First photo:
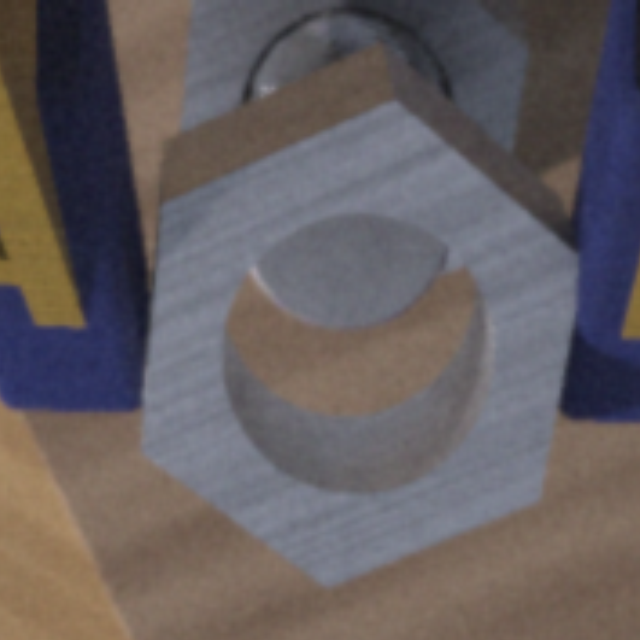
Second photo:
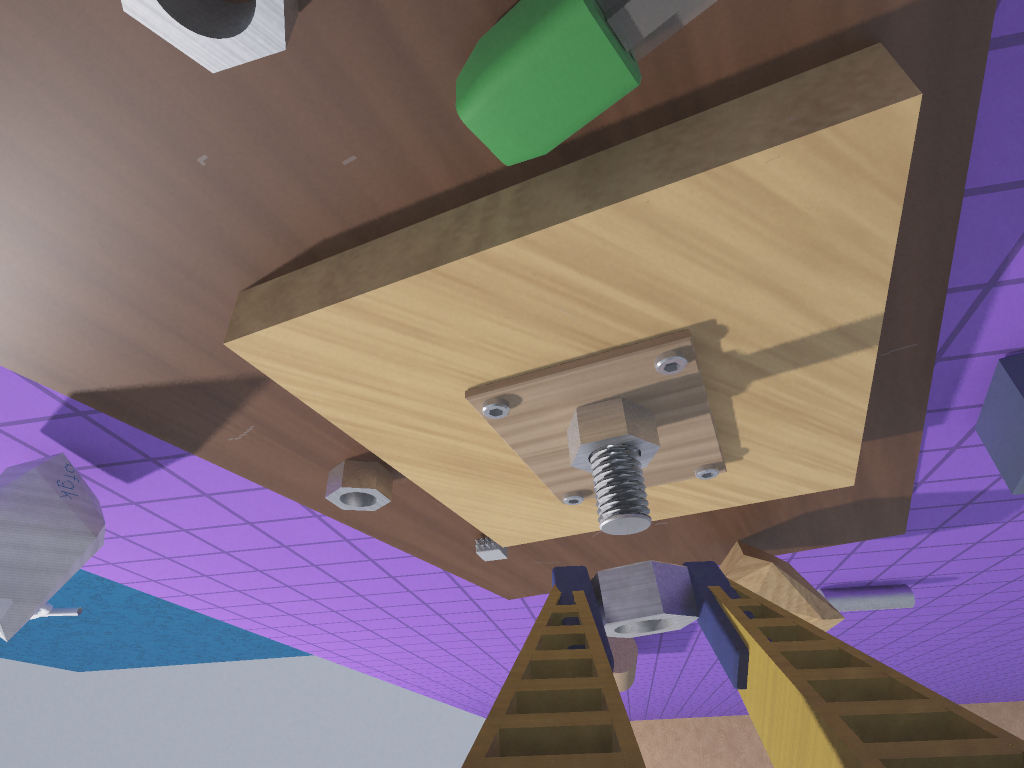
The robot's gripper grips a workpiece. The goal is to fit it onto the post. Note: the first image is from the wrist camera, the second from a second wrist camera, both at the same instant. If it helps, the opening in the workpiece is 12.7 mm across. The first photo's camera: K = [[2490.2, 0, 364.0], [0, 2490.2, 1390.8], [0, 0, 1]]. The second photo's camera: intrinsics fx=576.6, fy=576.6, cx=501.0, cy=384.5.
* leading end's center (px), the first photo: [347, 286]
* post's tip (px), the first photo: [345, 220]
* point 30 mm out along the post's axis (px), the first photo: [340, 428]
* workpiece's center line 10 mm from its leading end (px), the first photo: [358, 357]
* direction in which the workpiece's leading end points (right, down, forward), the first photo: [-0.05, -0.66, 0.75]
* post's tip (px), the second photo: [625, 526]
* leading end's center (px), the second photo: [634, 576]
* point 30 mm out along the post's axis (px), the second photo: [649, 675]
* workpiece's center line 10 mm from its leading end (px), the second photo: [645, 625]
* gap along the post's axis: 11 mm
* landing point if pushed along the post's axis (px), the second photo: [626, 526]
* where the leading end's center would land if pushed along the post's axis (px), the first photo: [349, 219]
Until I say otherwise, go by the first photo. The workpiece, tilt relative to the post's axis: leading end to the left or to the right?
left
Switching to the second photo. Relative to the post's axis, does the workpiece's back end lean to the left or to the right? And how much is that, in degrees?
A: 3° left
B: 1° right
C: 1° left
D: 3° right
D
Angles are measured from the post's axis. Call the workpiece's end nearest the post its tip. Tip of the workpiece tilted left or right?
Left
